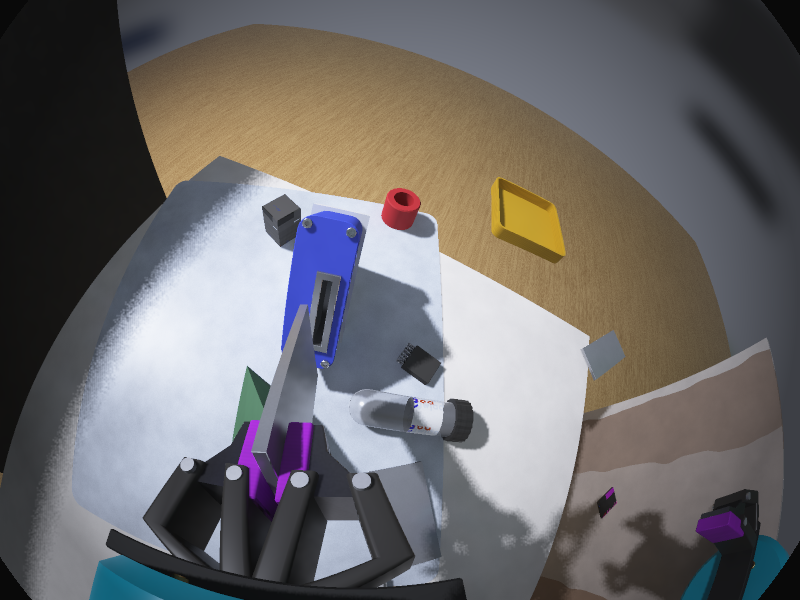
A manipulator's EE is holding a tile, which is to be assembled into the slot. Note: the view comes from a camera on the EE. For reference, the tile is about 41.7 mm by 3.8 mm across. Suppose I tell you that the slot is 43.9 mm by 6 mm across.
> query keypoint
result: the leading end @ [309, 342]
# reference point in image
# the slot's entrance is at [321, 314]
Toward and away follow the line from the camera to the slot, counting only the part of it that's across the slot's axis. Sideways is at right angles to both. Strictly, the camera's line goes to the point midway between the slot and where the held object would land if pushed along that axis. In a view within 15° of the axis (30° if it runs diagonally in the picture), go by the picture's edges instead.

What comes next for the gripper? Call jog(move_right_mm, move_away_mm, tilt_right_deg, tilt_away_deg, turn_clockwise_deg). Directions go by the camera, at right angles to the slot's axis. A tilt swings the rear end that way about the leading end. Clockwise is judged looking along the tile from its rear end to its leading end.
jog(0.6, -0.9, -5, -1, 15)

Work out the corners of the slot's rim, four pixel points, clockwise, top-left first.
[322, 280], [332, 282], [320, 346], [311, 344]

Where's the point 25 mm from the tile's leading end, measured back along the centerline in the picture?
[302, 371]

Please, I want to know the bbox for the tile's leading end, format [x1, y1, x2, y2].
[300, 304, 318, 375]

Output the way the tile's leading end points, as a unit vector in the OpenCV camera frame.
[-0.14, -0.37, 0.92]

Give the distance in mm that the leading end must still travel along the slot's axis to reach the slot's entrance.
34 mm

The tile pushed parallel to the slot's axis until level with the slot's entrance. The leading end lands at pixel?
[319, 315]
